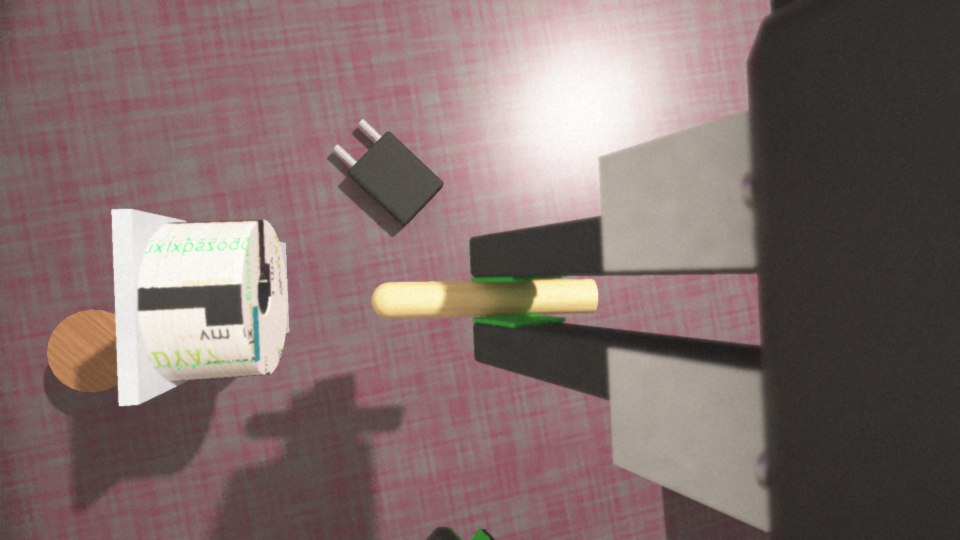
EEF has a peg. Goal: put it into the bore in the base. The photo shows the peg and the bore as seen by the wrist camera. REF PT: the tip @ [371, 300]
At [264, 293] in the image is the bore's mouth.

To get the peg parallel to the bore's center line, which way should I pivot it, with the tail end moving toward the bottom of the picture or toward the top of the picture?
Up
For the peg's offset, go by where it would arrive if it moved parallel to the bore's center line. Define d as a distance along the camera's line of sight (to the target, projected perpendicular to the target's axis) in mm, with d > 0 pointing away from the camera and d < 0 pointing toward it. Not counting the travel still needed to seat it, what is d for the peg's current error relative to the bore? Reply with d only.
-5.7
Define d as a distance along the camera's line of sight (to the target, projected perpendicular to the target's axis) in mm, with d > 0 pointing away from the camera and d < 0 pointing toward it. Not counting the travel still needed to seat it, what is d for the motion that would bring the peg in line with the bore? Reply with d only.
5.7
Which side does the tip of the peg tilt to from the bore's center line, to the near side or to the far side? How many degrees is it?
0°
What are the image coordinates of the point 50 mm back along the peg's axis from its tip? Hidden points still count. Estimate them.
[541, 297]
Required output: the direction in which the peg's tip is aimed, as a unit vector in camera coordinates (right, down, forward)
[-0.99, 0.01, -0.14]
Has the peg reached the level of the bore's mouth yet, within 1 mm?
No
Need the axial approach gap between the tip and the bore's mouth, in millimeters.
30.9 mm
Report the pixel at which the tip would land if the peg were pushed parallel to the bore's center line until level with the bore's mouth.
[258, 306]
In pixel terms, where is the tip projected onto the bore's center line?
[373, 288]
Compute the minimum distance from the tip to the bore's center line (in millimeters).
6.7 mm
